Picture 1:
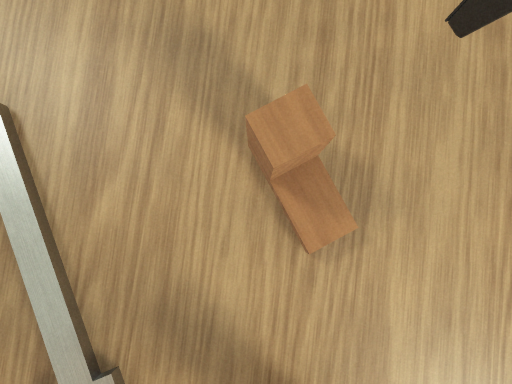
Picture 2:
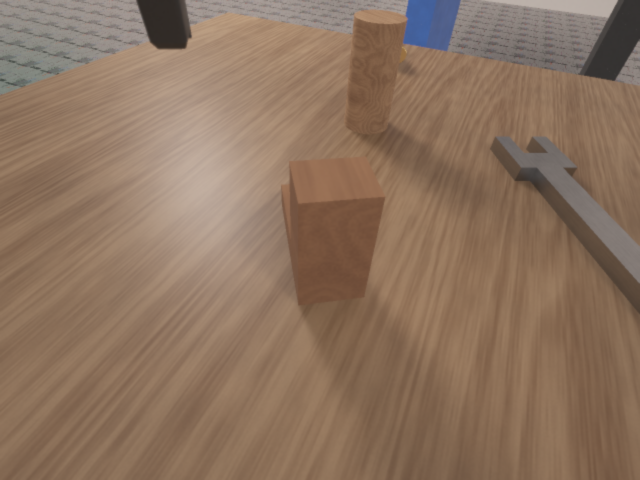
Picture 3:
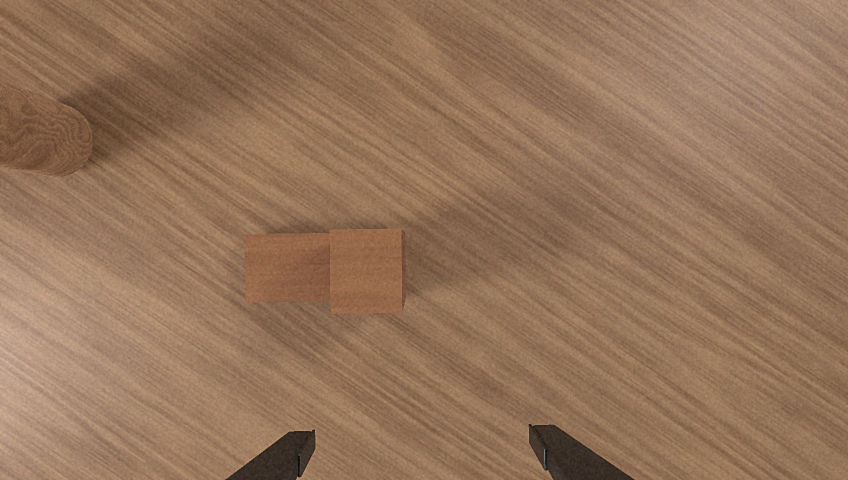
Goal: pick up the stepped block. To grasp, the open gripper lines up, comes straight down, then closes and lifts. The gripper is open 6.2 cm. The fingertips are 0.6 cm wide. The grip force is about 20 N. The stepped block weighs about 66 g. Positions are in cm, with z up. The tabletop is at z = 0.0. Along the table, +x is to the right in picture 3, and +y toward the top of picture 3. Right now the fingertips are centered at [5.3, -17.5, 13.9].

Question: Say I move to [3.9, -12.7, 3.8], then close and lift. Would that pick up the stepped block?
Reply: Yes.

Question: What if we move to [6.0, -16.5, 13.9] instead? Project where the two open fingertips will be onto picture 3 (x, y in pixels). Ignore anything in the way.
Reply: [338, 401] and [551, 396]
